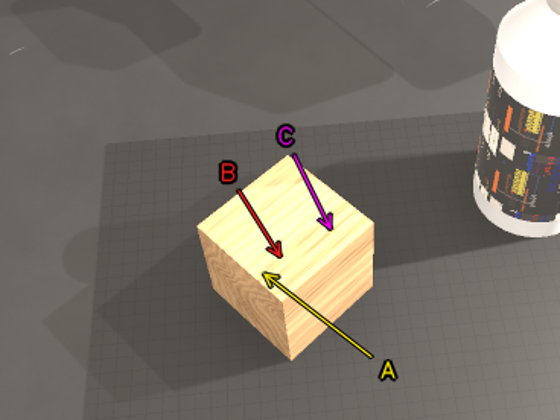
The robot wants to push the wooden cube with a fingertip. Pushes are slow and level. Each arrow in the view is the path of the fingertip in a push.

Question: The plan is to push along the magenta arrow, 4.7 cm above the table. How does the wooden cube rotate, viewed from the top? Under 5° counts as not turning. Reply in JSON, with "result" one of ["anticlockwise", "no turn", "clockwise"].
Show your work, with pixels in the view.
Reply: The push goes from [294, 155] to [330, 228].
In the view, it goes mostly down.
The center of mass is at [289, 257]. Projected to the push's height, it's at [287, 240].
The push's line passes right of the center of mass.
Pushing down, right of the center of mass, turns it clockwise.
Answer: {"result": "clockwise"}
